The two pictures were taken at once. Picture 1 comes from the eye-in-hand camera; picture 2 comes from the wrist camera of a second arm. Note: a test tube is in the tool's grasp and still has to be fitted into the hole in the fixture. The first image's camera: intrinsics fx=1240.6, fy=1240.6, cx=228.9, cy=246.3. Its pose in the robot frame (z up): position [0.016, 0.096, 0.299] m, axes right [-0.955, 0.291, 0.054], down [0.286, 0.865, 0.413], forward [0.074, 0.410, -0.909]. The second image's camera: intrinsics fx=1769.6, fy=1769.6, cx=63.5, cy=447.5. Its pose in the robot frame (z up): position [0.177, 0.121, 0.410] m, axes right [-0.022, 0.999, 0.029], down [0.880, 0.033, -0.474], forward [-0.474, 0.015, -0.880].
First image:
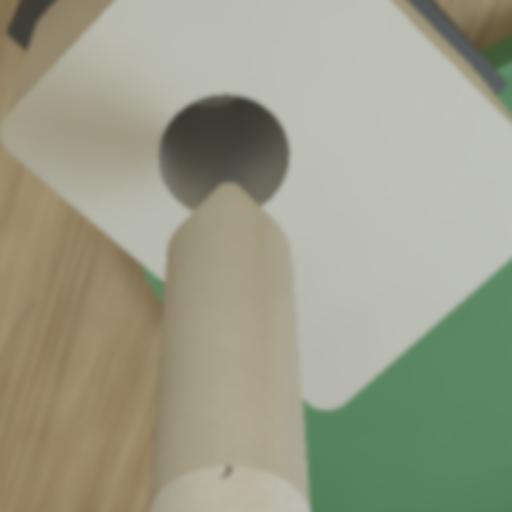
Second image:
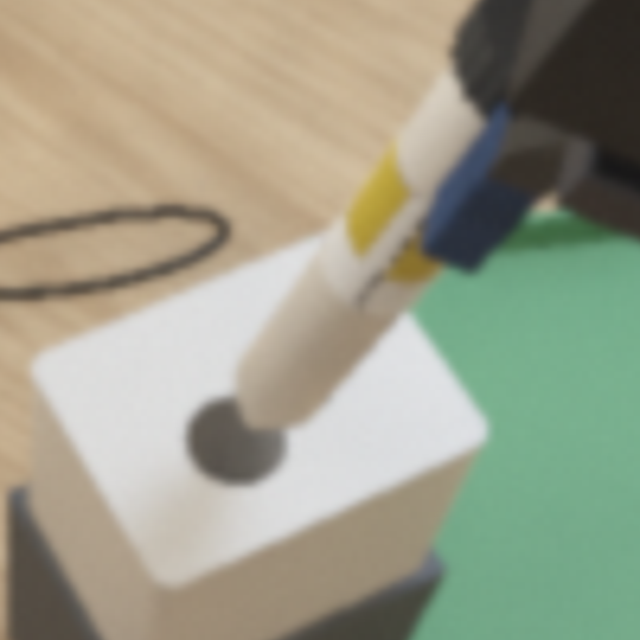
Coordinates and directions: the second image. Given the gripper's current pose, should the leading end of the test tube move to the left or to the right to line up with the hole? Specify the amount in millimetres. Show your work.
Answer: Tip at (253,417), hole at (236,440)
Gap along the axis ≈ 9.0 mm
Pushed straight in, it lands at (247,442)
Its miss has a component of 11.7 px to the right
Scale that way ≈ 5.64 px/mm
Offset = 11.7 / 5.64 = 2.1 mm
So: left, 2.1 mm
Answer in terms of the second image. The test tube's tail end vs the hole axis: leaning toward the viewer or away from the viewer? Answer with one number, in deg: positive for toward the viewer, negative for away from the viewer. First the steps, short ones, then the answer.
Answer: Tip at (253,417)
50 mm back along its center line: (354,289)
If it were straight, that would be at (295,253)
The difference has a component of 17.9 px toward the viewer
At about 5.55 px/mm, that's 17.9 / 5.55 = 3.2 mm
Its tail end leans asin(3.2 / 50) = 4° that way, so its tip points away from the viewer
So: 4
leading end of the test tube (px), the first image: (229,194)
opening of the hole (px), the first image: (224,157)
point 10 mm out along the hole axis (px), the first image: (227,183)
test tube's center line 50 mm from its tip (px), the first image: (229,464)
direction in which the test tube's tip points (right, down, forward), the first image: [0.00, -0.59, 0.81]
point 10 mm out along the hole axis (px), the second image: (242,412)
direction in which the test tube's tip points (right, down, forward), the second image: [-0.20, 0.36, 0.91]
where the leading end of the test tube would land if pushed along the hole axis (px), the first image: (225,171)
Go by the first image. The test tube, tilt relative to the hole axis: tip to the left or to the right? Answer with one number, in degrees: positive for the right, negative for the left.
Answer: 4
